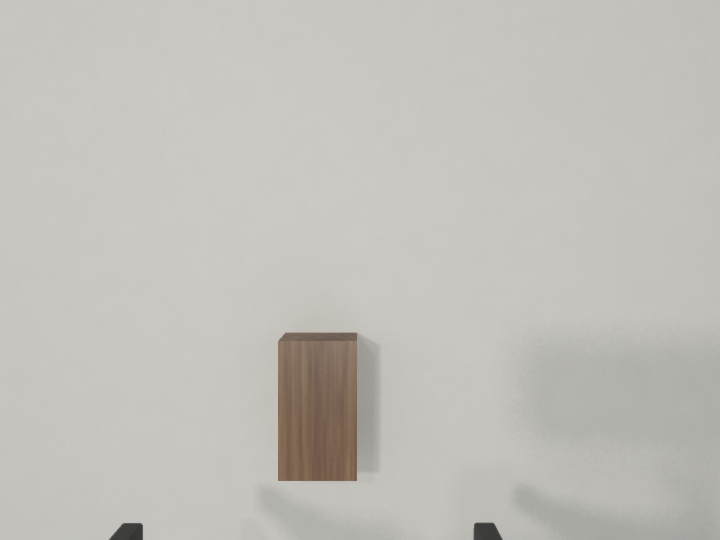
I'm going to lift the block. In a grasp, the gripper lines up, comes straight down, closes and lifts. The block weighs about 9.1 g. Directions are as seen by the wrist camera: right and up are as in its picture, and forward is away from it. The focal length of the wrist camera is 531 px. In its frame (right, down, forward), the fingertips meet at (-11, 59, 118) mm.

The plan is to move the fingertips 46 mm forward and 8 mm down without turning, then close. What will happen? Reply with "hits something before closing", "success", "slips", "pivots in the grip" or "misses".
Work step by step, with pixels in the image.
Open fingertips: (204, 486) and (441, 486)
Their height above the table: 4 mm
Way in: clear.
Between the pads: nothing. They close 5 mm to the side of it.
Answer: misses

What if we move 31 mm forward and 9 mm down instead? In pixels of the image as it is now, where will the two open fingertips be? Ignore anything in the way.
(189, 513) and (449, 513)

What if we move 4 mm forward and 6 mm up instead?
(151, 504) and (469, 504)

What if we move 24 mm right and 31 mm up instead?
(250, 398) and (579, 399)
